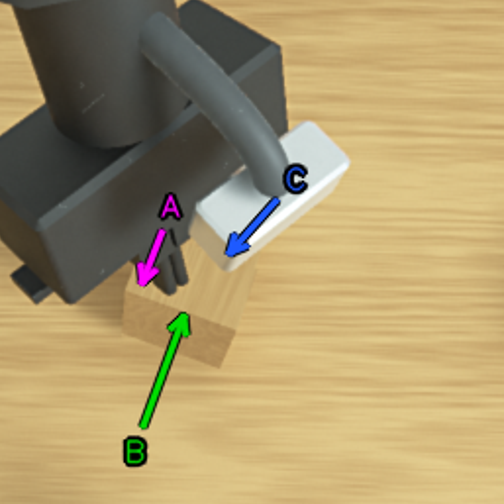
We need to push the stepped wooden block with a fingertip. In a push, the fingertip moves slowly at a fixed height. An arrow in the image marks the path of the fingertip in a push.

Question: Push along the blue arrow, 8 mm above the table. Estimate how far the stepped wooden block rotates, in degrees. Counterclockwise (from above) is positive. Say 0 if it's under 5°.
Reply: 0
